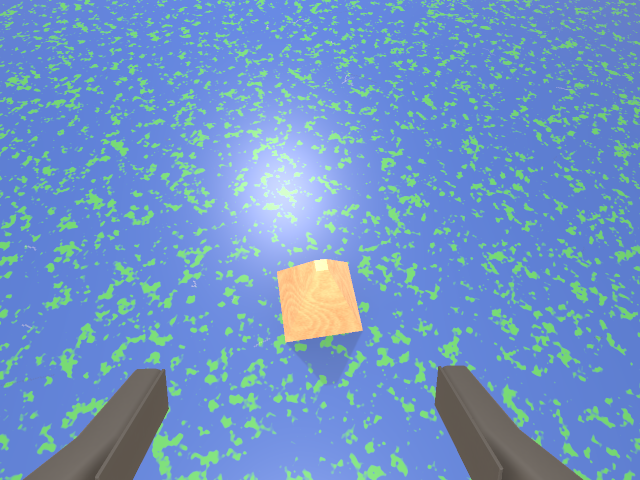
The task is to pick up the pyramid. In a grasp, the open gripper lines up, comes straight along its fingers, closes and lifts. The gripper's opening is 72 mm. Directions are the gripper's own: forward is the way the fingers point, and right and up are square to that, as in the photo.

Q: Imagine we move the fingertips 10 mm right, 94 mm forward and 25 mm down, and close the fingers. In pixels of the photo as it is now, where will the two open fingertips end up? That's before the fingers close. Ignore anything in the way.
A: [252, 320] and [391, 319]

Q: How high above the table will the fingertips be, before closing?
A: 4 mm

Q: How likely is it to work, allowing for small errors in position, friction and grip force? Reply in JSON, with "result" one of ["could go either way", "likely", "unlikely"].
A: {"result": "could go either way"}

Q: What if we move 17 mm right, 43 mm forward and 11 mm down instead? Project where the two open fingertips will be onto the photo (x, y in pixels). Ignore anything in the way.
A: [252, 344] and [440, 342]

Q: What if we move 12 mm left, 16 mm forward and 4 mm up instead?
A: [142, 345] and [380, 343]

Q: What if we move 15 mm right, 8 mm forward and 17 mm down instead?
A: [231, 421] and [471, 417]

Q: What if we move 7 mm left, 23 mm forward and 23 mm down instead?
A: [175, 406] and [389, 403]

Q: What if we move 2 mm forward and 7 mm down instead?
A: [171, 407] and [432, 403]

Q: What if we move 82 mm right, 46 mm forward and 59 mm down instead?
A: [413, 441] and [578, 438]

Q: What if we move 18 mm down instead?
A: [172, 445] and [430, 440]
